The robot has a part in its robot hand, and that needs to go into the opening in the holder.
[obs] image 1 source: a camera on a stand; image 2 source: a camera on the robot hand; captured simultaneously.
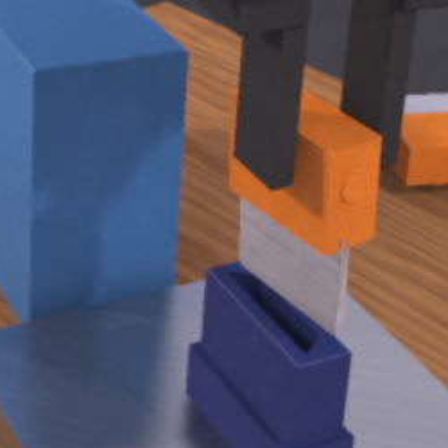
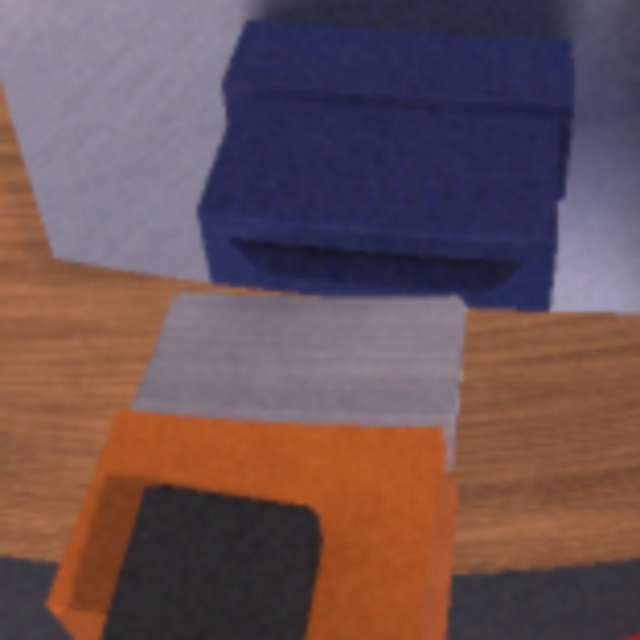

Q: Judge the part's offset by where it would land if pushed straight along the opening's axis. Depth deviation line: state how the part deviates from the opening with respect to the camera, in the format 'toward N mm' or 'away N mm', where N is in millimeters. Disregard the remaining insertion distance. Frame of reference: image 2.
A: away 1.8 mm

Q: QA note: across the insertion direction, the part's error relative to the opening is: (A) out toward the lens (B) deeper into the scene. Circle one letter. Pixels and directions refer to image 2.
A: B

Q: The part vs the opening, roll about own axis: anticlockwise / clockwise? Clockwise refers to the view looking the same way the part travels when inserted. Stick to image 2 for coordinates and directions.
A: Anticlockwise

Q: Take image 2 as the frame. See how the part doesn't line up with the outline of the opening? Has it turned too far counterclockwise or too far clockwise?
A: counterclockwise

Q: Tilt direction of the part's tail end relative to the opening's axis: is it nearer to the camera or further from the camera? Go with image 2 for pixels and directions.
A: Nearer

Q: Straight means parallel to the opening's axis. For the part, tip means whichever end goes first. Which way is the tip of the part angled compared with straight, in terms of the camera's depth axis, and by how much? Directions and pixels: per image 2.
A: Away from the camera, 3.0°
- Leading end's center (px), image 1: (295, 294)
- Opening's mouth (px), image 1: (276, 308)
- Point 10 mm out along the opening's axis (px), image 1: (280, 269)
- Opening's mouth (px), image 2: (375, 269)
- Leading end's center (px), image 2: (320, 312)
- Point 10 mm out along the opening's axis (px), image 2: (364, 334)
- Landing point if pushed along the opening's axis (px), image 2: (329, 270)
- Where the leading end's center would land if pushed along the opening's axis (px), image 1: (292, 320)

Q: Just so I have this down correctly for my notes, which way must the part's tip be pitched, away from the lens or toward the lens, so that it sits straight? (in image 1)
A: Toward
